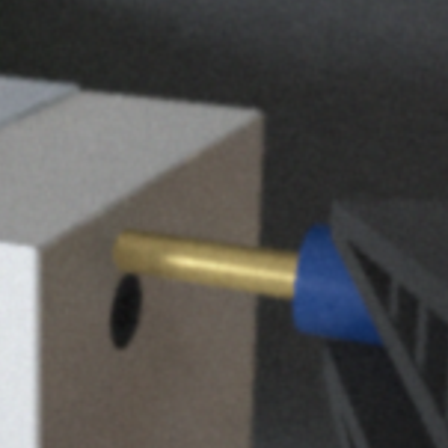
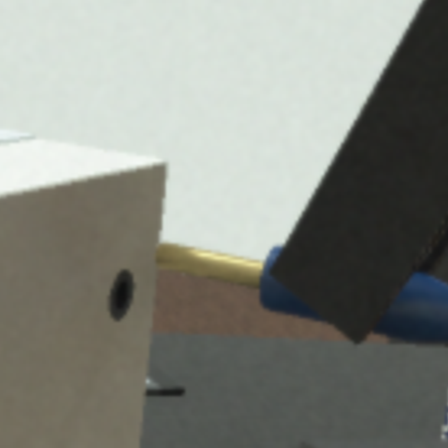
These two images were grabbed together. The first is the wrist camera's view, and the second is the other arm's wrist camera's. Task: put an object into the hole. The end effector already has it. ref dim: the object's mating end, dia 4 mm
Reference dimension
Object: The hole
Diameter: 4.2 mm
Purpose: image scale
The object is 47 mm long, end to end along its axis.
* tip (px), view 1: x=119, y=248
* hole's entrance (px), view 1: x=125, y=310
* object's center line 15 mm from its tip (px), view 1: x=277, y=272
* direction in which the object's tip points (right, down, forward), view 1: [-0.89, -0.13, 0.44]
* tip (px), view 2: x=158, y=254
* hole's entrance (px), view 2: x=121, y=295
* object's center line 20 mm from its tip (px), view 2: x=285, y=280
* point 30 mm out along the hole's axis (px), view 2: x=317, y=337
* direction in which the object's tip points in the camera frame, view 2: [-0.85, -0.24, 0.47]
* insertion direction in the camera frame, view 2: [-0.85, -0.24, 0.47]
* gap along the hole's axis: 1.5 mm
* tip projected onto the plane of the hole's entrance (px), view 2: x=149, y=252
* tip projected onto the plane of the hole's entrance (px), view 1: x=104, y=246

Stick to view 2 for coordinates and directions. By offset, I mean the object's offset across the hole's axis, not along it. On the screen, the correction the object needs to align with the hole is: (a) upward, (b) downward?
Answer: (b) downward

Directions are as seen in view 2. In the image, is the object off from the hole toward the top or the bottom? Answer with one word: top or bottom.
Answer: top

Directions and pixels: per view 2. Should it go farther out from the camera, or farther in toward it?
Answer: Farther in toward the camera, 6.4 mm.
